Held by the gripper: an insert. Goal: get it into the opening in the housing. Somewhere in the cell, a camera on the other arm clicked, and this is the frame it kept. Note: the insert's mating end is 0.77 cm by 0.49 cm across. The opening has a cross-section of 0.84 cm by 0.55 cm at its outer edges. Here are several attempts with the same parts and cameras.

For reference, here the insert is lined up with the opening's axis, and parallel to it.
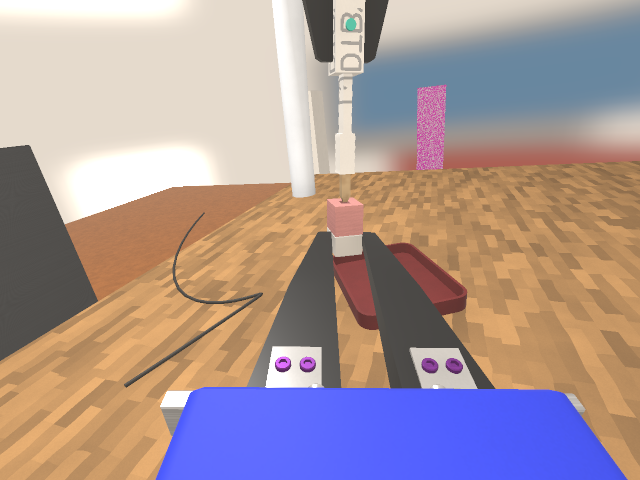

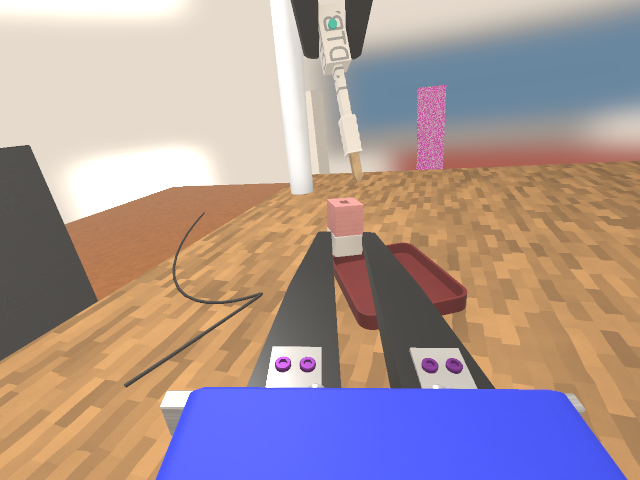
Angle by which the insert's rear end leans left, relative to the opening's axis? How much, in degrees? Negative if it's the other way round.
+11.8

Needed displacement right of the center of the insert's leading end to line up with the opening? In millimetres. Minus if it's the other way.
-8.5

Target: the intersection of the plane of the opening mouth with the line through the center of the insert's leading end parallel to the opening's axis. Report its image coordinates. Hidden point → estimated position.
[358, 198]

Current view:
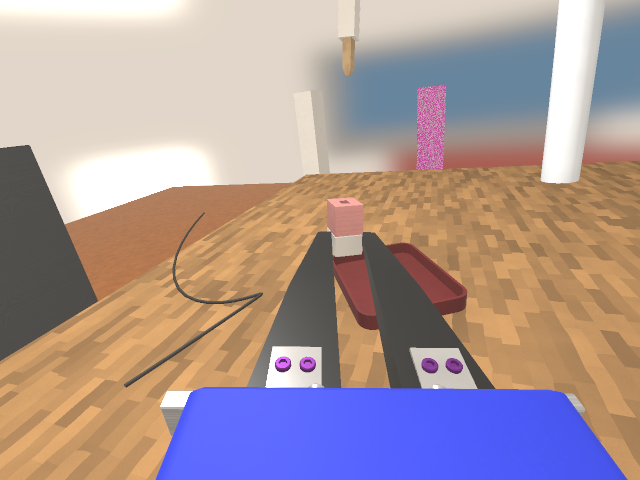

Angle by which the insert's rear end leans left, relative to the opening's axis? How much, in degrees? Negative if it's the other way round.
-0.6

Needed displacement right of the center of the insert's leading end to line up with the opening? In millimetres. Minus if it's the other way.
-1.4

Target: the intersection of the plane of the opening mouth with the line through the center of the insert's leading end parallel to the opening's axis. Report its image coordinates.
[346, 199]

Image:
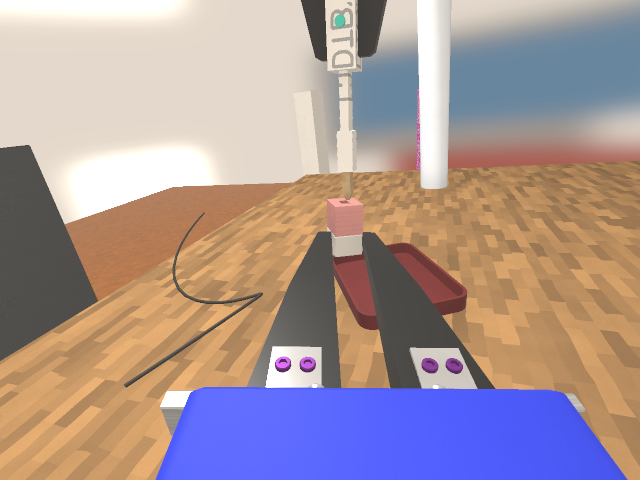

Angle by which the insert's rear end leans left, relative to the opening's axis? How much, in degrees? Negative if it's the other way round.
+1.8

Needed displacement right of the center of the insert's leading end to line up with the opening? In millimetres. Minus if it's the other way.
-2.2

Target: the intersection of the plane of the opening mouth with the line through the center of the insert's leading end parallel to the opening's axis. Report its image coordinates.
[348, 202]
